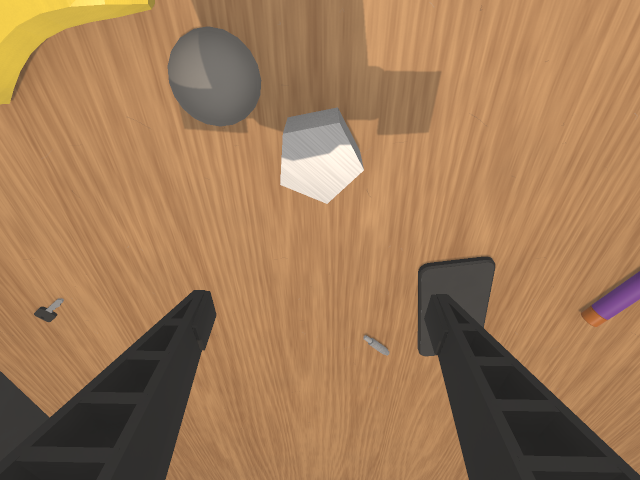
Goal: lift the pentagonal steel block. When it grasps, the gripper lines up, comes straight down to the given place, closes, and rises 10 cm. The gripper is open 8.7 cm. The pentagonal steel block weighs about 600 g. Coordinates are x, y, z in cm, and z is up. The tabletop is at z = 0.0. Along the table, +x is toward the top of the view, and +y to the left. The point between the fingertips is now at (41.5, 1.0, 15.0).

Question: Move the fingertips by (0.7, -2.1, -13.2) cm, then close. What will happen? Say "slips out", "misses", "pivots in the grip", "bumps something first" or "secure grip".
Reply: bumps something first

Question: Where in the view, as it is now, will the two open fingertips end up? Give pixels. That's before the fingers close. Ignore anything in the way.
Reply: (290, 156) and (412, 158)

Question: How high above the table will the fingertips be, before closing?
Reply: 1.8 cm

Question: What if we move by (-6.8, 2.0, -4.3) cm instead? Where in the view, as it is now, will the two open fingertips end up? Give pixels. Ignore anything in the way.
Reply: (221, 324) and (358, 326)

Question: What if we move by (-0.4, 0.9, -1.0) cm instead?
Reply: (201, 291) and (399, 294)

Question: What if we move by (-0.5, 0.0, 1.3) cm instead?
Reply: (207, 336) and (433, 340)

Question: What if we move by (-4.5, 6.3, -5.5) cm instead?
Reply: (150, 284) and (289, 286)
